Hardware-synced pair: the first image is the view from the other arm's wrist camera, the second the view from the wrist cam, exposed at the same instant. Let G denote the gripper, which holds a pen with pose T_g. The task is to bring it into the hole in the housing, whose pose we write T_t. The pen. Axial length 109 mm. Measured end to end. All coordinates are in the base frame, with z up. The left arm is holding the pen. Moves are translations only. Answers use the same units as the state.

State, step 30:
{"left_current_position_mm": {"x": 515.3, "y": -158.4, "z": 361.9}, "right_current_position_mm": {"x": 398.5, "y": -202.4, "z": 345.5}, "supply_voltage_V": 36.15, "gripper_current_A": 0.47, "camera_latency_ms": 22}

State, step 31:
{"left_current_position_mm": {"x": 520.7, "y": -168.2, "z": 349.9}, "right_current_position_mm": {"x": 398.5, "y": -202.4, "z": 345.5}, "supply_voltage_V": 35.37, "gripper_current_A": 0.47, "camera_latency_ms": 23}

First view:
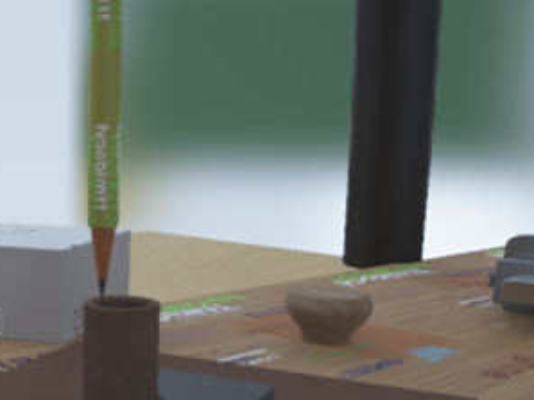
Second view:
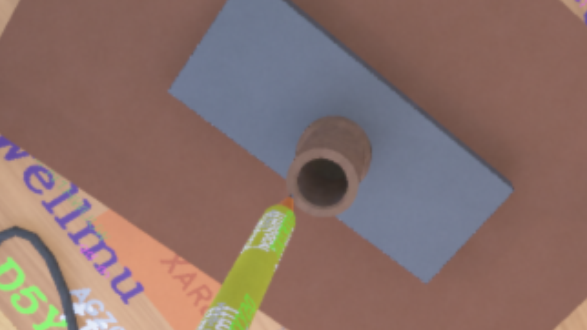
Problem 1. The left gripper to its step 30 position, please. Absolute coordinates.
{"x": 515.3, "y": -158.4, "z": 361.9}
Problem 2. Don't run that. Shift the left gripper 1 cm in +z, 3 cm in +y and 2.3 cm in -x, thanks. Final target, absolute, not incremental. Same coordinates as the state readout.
{"x": 497.7, "y": -138.2, "z": 359.9}
